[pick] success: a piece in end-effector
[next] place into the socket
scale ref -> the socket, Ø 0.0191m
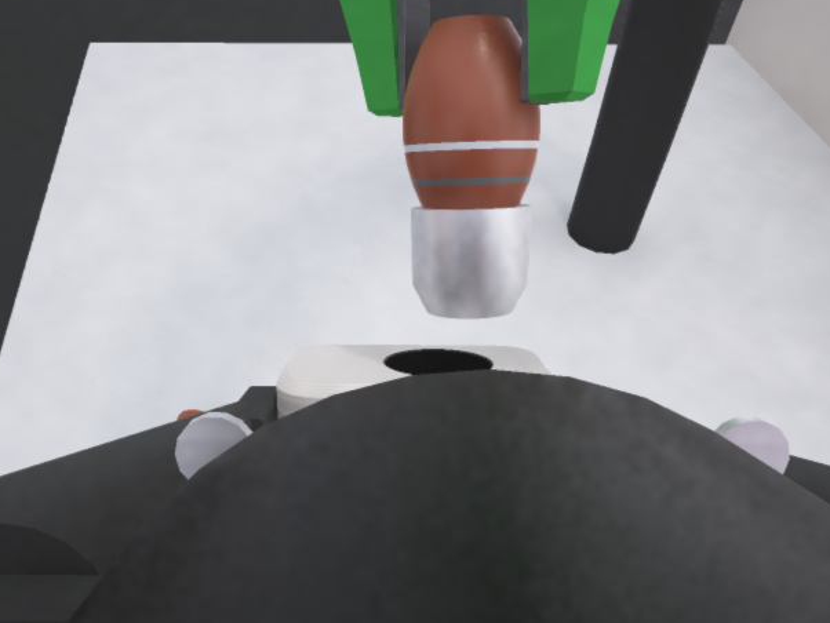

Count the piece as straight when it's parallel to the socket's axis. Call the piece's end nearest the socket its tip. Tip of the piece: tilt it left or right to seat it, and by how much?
Left by 2°
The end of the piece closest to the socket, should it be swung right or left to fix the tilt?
It should be swung left.
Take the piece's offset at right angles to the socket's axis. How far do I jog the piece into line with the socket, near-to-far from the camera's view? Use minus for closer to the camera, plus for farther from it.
+8.2 mm
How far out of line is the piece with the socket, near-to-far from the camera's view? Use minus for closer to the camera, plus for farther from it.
-8.2 mm
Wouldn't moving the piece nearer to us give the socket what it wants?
No
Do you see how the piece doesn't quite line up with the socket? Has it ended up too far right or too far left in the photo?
It's ended up too far right.
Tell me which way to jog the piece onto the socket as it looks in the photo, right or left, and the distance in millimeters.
Left, 5.0 millimeters
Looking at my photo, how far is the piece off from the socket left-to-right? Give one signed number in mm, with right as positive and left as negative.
+5.0 mm
